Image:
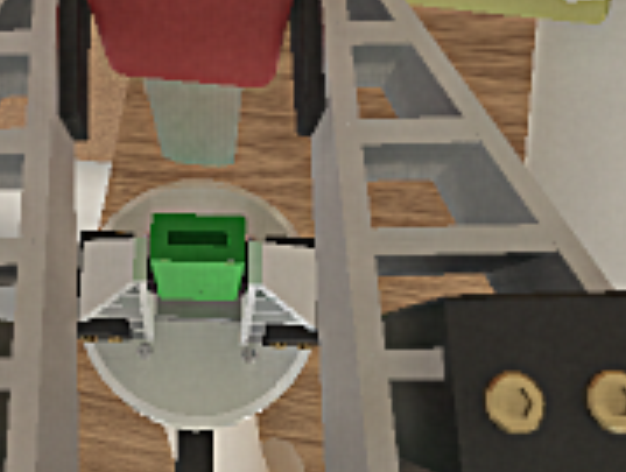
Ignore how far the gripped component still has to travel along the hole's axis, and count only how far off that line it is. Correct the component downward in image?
Yes
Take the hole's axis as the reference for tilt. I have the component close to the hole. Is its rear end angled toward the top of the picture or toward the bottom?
Bottom
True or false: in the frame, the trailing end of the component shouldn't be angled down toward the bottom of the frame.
True
